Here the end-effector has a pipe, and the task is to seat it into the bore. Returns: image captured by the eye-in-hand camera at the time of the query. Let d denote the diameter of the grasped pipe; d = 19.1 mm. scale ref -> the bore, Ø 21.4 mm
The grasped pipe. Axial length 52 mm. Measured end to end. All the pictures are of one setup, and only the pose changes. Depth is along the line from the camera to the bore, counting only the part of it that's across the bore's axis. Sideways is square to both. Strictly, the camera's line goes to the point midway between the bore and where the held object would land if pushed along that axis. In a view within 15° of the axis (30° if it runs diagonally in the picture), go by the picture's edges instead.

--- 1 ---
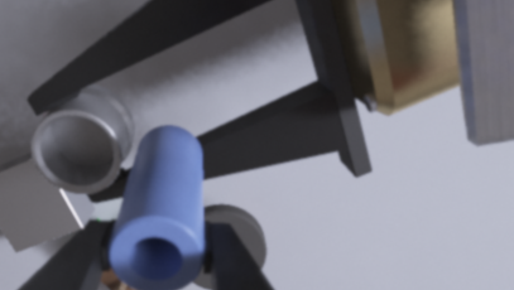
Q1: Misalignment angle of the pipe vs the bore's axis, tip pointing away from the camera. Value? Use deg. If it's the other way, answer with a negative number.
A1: 0
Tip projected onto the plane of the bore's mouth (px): (169, 155)

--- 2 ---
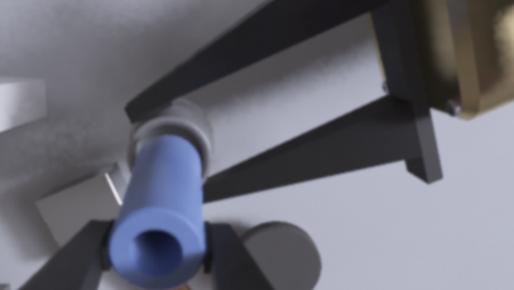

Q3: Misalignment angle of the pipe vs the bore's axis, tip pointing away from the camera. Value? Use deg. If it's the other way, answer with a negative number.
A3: 0

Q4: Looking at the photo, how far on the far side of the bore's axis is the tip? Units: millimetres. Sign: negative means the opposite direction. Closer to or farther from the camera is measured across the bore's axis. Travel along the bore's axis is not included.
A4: 0.0
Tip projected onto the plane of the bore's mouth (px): (169, 159)

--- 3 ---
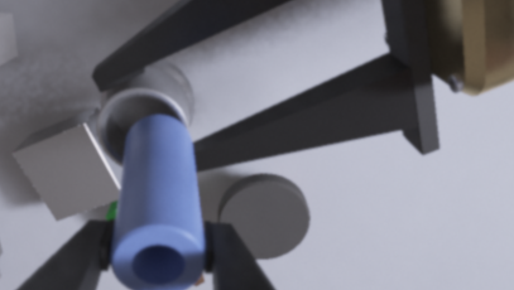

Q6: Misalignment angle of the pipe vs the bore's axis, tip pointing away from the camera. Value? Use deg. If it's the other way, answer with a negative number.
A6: 2

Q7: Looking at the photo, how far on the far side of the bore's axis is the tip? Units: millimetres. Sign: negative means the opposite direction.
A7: 2.3
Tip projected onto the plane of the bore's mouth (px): (159, 144)

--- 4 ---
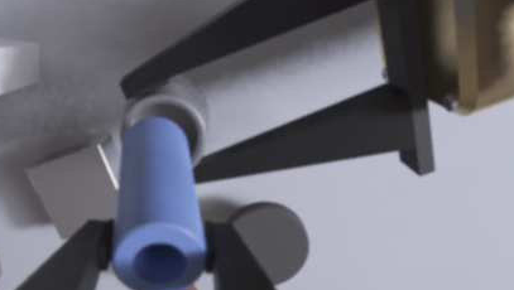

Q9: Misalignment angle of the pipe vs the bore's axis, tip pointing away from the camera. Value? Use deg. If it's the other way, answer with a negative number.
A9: -4
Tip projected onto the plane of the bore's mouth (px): (156, 137)

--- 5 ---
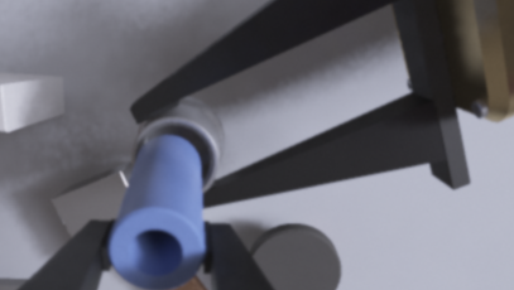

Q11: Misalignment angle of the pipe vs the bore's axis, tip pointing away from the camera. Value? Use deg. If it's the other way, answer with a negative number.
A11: 2

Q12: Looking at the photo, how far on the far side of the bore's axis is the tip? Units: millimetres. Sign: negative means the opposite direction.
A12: 1.4
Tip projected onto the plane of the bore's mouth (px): (169, 164)

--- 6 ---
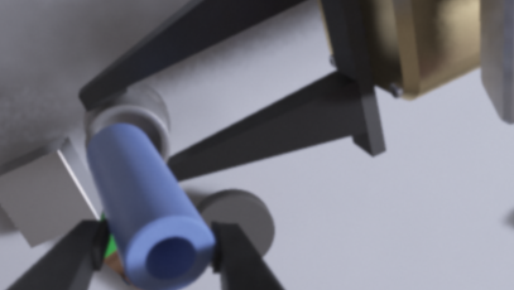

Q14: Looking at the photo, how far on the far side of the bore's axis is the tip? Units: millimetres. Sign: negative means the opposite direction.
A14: -2.2
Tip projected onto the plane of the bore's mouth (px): (119, 140)

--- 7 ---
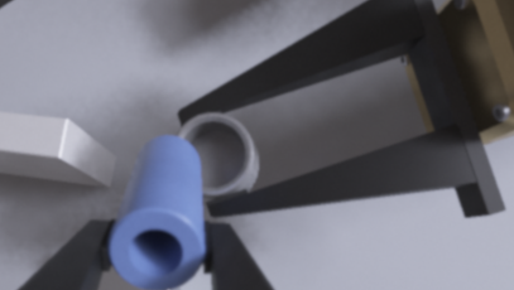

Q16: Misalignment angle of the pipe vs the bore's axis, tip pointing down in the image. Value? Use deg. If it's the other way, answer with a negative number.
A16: -27

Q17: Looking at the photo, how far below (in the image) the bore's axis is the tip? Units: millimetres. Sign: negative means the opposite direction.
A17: 5.6
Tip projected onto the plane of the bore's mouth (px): (175, 172)

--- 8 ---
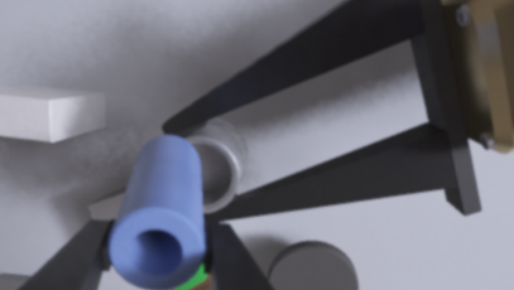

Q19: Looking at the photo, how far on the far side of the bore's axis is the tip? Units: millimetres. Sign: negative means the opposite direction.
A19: -2.9
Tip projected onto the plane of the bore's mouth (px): (177, 153)
